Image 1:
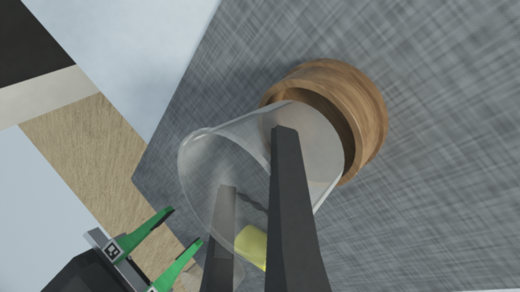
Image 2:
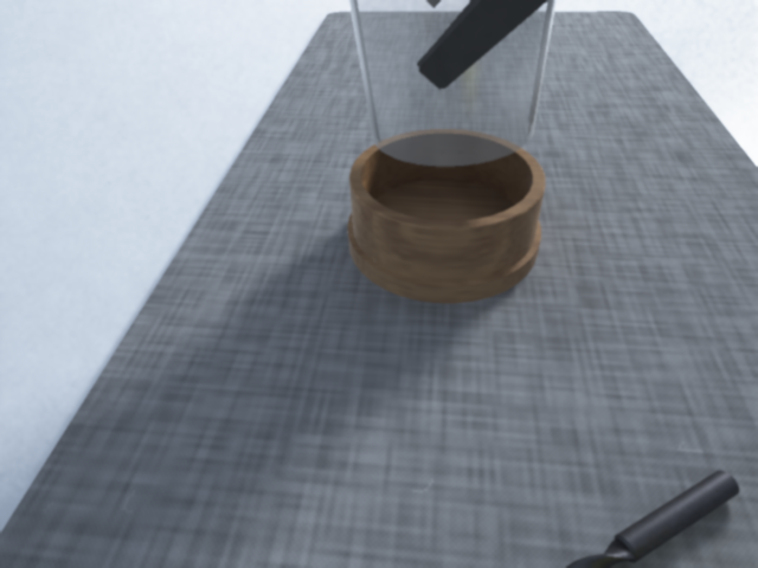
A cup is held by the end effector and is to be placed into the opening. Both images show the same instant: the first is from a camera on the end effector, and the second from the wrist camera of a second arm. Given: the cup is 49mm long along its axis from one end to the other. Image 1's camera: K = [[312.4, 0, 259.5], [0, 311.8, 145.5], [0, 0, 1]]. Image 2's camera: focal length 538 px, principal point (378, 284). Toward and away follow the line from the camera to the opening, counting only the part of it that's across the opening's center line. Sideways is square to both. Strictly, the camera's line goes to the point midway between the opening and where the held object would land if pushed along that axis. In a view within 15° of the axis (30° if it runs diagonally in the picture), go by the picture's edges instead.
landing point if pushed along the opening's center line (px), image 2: (449, 166)
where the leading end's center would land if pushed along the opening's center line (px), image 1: (309, 136)
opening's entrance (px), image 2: (445, 172)
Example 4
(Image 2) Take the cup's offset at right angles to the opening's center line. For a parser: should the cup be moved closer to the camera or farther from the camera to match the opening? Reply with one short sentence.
It should be moved closer to the camera.
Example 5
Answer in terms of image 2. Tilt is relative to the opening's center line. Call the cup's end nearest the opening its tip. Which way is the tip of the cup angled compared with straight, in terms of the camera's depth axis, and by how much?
Toward the camera, 3°
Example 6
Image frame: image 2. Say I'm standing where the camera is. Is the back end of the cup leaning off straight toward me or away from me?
Away
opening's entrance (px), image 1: (304, 137)
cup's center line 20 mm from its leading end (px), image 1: (272, 167)
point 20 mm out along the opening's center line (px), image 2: (449, 114)
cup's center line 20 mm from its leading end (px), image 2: (451, 65)
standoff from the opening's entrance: 13.3 mm
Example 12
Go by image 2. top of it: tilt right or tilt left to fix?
right
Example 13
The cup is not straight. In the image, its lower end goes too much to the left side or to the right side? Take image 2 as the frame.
right
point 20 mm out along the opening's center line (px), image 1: (283, 156)
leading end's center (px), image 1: (296, 149)
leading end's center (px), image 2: (451, 129)
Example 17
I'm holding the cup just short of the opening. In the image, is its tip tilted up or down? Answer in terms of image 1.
Down
